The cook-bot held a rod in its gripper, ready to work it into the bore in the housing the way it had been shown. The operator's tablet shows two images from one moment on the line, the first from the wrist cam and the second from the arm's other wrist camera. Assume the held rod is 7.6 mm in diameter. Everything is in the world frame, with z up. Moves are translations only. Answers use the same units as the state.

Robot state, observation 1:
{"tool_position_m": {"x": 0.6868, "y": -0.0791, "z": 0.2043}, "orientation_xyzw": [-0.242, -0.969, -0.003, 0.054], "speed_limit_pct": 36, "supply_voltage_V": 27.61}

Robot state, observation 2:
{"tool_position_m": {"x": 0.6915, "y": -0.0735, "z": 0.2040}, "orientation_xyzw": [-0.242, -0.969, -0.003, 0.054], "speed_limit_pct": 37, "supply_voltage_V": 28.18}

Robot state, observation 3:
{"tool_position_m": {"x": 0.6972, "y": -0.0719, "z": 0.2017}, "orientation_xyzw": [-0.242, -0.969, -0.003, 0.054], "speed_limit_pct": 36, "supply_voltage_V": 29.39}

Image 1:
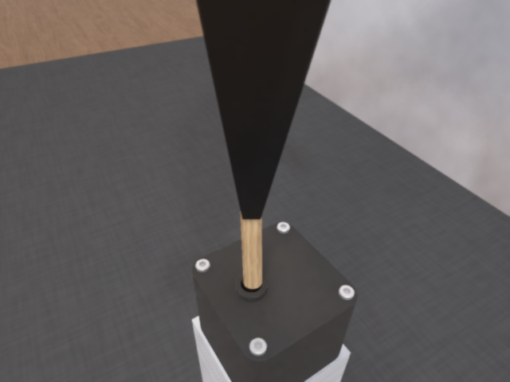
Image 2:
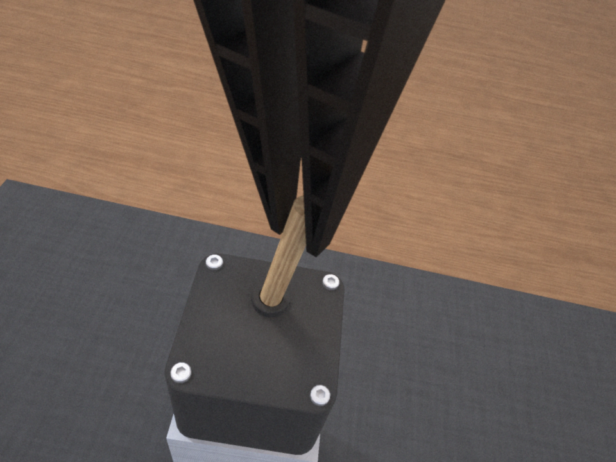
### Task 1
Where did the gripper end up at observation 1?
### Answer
{"x": 0.6868, "y": -0.0791, "z": 0.2043}
